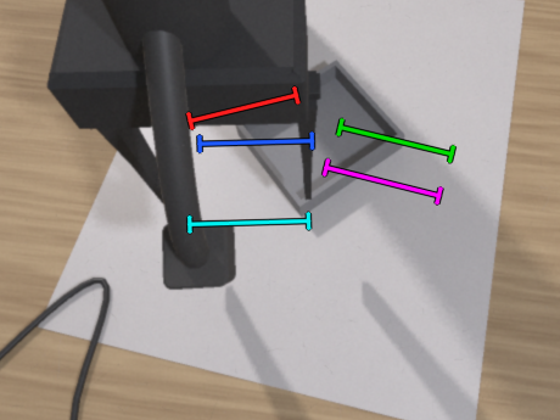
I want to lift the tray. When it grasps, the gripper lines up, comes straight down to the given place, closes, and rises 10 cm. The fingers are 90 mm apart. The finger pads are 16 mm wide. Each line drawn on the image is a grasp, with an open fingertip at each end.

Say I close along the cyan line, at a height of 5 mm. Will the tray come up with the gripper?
No.
